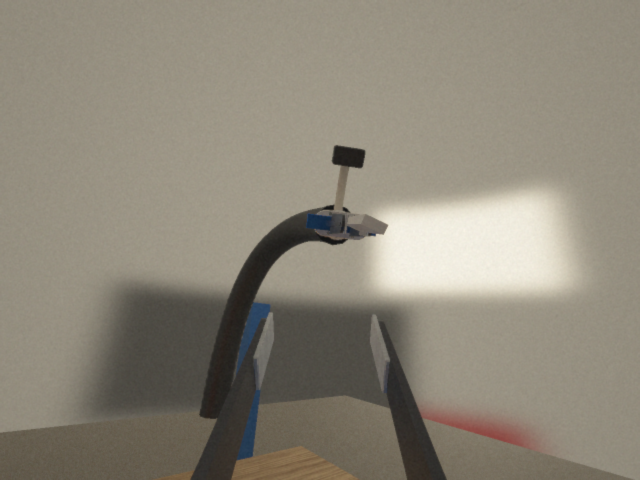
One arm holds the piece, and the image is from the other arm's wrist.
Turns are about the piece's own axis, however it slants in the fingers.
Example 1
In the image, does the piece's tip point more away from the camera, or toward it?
Toward
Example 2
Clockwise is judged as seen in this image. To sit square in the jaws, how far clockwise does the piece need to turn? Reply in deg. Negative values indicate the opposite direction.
-18.0
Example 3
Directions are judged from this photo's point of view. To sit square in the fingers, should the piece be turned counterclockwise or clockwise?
Counterclockwise
